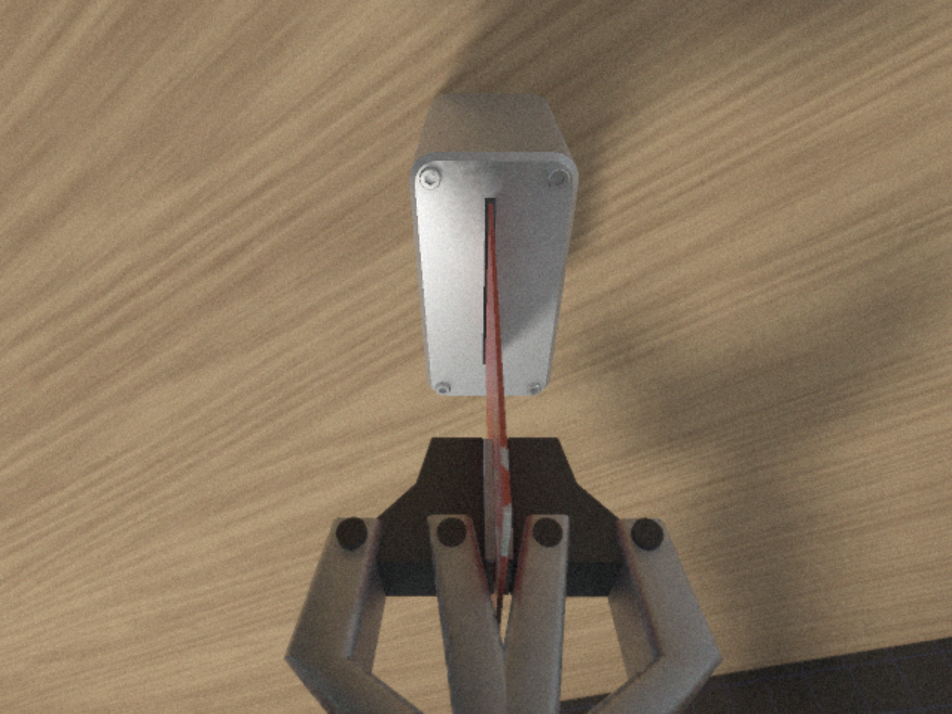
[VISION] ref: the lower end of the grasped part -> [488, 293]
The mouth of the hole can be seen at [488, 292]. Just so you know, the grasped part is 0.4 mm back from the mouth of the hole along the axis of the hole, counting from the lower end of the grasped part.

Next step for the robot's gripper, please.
It's lined up and straight, so push it straight in.
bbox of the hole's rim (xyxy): [482, 198, 496, 364]
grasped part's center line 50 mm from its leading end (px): [493, 427]
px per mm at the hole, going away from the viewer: 2.9
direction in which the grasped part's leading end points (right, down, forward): [0.00, -0.66, 0.75]
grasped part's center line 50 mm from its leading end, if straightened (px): [493, 427]
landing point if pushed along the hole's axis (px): [488, 292]
